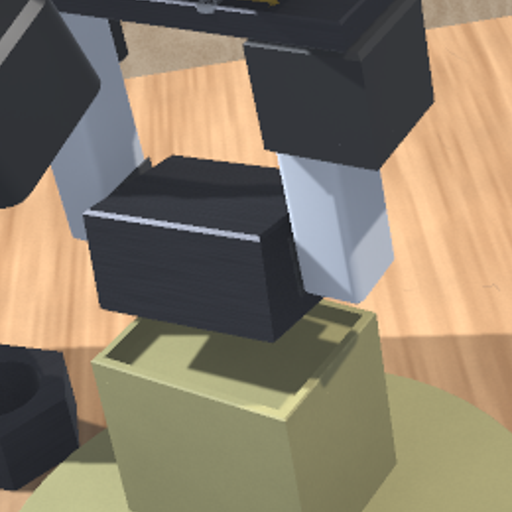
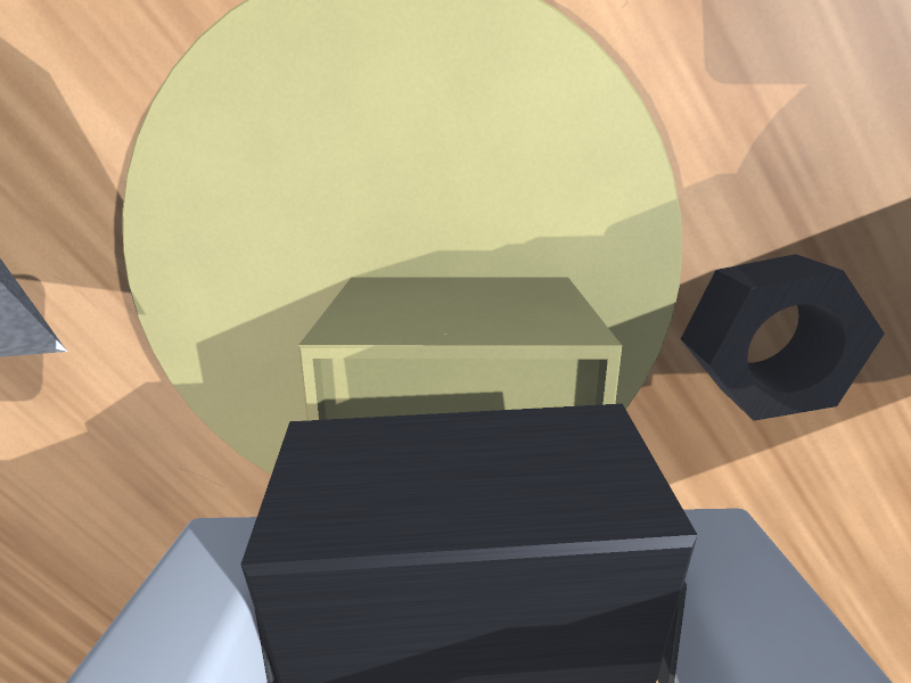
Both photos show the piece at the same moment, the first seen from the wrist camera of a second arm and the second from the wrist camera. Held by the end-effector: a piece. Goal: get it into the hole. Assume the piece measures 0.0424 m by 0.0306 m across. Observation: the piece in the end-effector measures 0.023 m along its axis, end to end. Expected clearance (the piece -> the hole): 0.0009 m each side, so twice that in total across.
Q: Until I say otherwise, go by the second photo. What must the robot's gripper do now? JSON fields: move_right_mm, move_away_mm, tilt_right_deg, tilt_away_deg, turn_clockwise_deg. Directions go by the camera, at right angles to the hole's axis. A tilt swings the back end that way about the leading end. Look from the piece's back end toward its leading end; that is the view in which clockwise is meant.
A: {"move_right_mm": 0.0, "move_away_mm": -0.6, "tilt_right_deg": -4, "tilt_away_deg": -8, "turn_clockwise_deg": 1}
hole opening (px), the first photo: x=233, y=335
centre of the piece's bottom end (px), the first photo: x=227, y=293
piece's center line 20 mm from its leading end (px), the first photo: x=214, y=204
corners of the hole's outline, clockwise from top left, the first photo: x=103, y=356, x=192, y=270, x=363, y=314, x=281, y=411
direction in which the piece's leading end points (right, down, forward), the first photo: [0.11, 0.93, 0.35]
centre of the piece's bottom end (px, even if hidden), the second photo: x=460, y=496
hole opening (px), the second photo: x=459, y=452
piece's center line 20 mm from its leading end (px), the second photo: x=472, y=630
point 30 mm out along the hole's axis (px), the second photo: x=460, y=603
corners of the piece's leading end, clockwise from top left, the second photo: x=297, y=422, x=614, y=405, x=591, y=557, x=328, y=574
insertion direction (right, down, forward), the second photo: [0.01, -0.35, 0.94]
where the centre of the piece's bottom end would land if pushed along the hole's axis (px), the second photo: x=459, y=455
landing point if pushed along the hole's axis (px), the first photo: x=235, y=334
